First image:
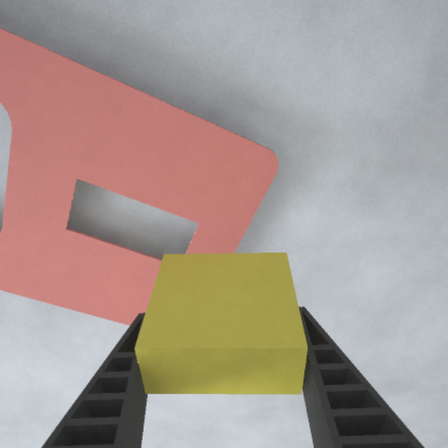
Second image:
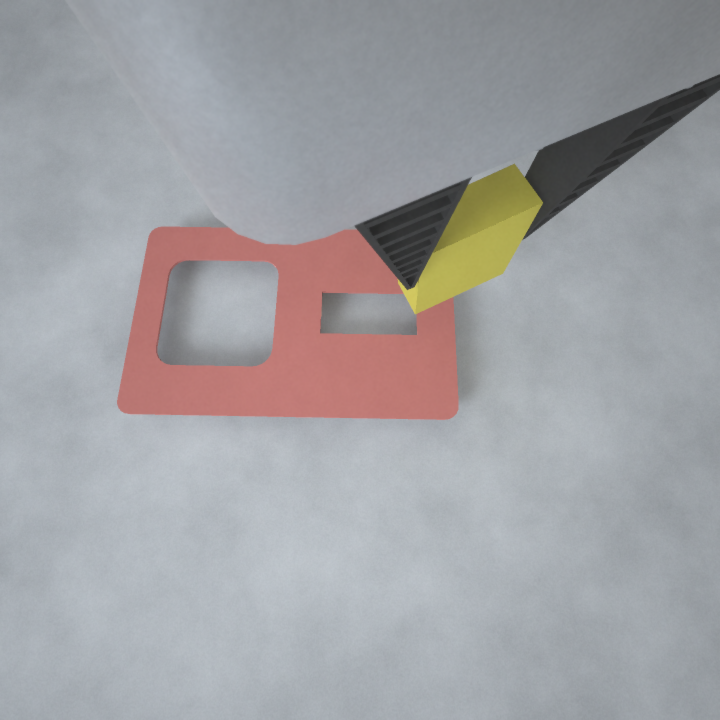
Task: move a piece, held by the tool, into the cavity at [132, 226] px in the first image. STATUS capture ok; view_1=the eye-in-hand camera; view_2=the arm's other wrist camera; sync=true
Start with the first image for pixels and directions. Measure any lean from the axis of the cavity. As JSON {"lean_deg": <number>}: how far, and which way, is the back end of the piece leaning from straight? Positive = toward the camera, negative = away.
{"lean_deg": 2}

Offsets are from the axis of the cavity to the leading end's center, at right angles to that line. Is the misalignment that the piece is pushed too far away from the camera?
Yes

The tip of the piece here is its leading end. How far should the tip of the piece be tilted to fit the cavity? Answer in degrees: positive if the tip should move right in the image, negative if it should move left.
-5°

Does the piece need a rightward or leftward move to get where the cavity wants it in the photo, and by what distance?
Leftward, 41 mm

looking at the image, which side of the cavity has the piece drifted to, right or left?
right

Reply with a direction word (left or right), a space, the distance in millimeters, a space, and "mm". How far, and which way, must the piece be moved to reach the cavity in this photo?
left 41 mm

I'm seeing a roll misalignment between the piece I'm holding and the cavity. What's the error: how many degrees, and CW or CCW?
26° CCW

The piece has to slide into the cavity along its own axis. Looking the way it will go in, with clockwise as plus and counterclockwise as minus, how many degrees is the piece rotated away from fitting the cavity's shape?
-26°

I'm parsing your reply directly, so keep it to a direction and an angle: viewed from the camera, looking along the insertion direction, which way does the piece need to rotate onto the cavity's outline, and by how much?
clockwise 26°
